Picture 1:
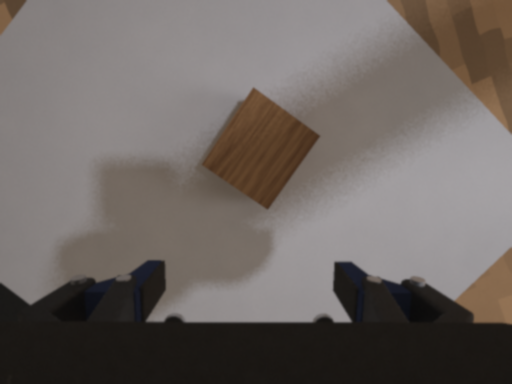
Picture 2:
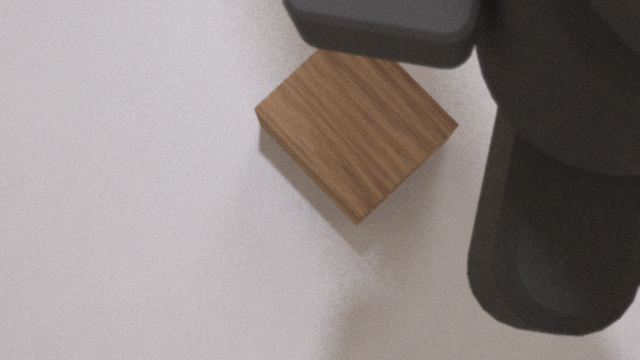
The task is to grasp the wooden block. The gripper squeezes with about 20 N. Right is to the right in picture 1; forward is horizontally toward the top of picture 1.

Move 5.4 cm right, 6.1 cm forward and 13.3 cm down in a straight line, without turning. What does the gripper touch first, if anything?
The wooden block
